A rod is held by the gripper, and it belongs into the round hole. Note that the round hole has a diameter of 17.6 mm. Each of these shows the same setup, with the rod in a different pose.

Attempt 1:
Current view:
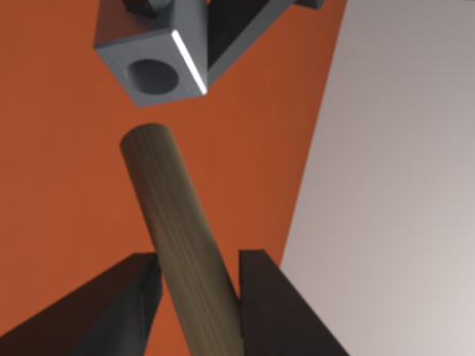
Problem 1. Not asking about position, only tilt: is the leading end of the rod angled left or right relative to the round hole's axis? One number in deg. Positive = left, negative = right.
+20
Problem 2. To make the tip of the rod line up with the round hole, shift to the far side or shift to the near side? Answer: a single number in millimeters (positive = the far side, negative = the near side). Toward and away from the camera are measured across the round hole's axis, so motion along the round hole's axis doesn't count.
+6.3
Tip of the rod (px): (145, 138)

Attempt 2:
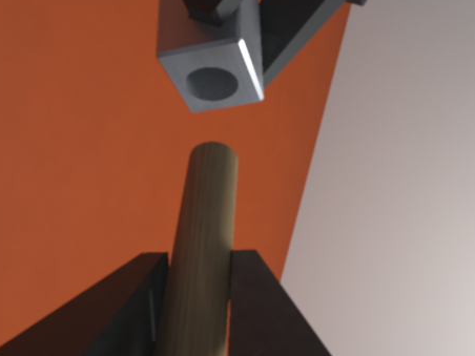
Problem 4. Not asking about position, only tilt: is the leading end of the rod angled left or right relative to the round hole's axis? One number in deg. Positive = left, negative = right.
-5
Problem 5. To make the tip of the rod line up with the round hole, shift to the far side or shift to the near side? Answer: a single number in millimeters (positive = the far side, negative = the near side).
-9.0
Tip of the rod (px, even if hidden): (213, 159)

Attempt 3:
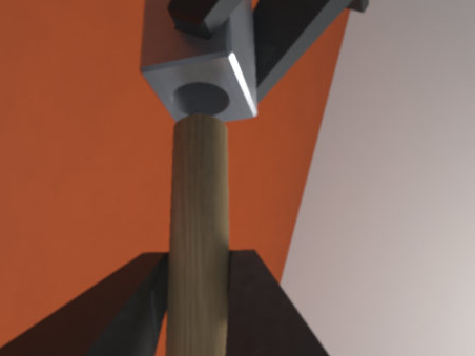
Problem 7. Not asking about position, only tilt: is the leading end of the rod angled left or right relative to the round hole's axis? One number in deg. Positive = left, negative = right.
0
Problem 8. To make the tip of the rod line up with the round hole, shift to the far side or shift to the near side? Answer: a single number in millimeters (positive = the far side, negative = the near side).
0.0
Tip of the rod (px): (200, 127)

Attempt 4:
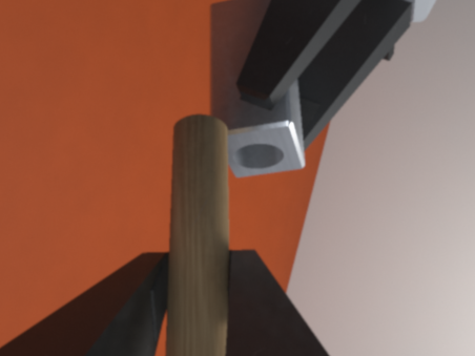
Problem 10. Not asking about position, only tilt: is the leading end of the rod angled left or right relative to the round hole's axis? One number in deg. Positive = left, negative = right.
0
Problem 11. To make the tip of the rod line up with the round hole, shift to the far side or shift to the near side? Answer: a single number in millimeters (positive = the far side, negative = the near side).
+25.1
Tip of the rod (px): (200, 127)

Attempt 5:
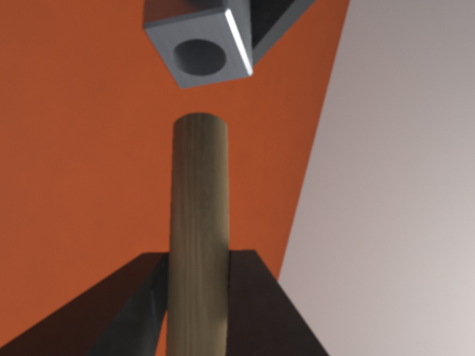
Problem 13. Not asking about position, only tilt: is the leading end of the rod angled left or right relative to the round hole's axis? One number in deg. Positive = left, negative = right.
0
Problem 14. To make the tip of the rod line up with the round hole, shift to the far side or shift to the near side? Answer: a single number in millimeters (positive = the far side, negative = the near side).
+4.3
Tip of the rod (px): (200, 125)

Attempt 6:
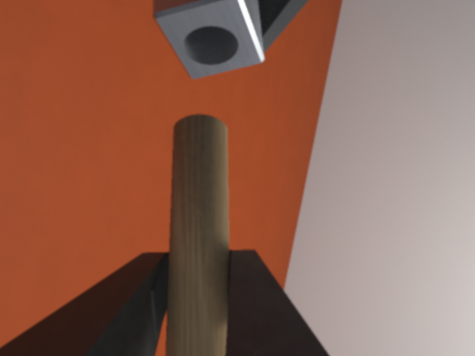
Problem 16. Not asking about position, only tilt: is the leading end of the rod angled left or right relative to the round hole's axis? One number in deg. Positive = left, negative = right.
-3
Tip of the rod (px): (200, 127)

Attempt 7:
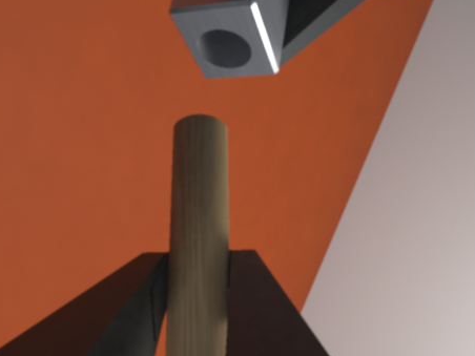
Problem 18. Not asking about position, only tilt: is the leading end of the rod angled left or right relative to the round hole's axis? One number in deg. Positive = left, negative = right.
+10
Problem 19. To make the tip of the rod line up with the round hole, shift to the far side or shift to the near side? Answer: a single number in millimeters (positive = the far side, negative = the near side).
-0.5
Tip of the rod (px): (200, 127)

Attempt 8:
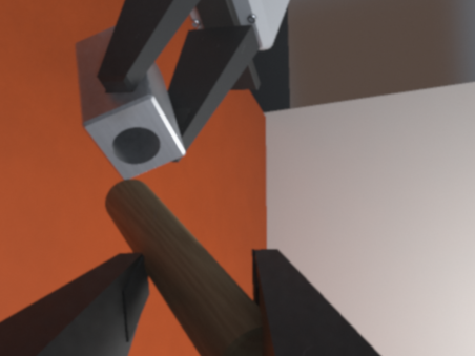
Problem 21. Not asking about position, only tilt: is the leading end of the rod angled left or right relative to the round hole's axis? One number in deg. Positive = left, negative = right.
+13
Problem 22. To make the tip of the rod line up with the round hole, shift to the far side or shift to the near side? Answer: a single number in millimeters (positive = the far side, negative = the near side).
+0.2
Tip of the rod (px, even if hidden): (128, 200)
